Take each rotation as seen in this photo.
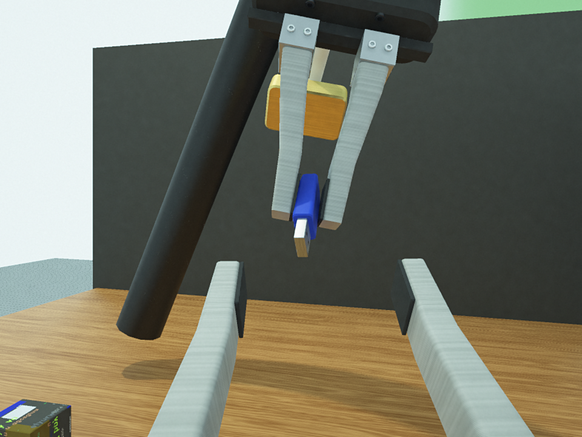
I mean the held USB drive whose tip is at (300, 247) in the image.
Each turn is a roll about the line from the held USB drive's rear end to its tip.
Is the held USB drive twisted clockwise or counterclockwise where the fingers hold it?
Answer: Counterclockwise
